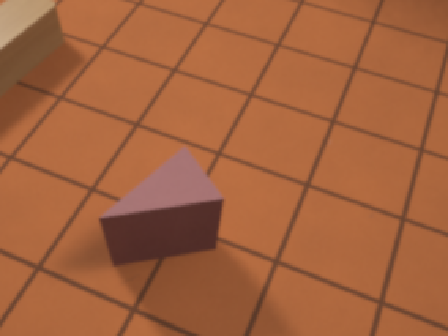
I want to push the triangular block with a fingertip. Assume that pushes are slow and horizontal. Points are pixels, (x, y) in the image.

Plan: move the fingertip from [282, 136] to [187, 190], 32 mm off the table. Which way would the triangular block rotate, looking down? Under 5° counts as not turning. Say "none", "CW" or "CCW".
none
